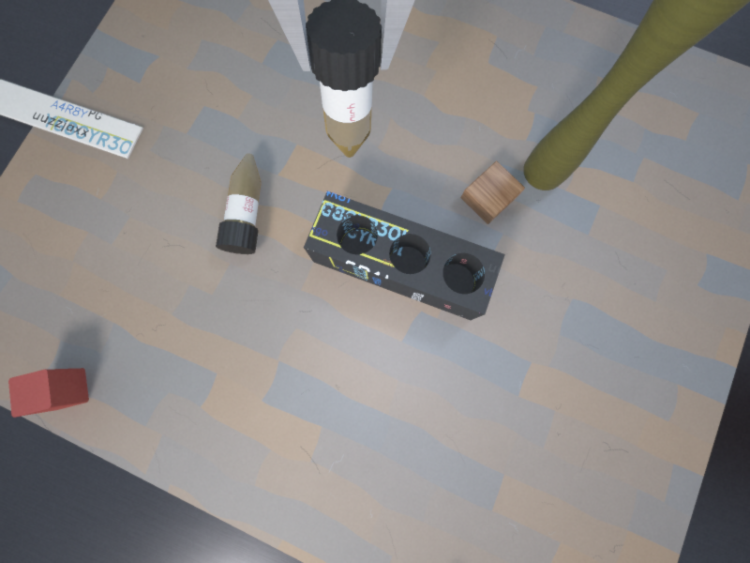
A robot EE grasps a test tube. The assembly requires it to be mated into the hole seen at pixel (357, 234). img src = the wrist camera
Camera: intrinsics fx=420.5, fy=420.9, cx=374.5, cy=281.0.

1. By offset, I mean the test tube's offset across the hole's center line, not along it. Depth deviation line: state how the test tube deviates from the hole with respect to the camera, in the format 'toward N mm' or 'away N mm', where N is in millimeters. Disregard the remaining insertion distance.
away 19.7 mm
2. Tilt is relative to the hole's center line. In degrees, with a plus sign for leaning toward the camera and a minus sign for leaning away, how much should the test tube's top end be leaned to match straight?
+9.0°
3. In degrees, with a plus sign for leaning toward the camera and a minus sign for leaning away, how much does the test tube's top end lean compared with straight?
-9.0°
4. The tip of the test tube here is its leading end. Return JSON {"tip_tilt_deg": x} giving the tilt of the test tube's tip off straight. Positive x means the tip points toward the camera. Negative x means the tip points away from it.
{"tip_tilt_deg": 9.0}
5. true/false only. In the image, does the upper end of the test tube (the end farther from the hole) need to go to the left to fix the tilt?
true
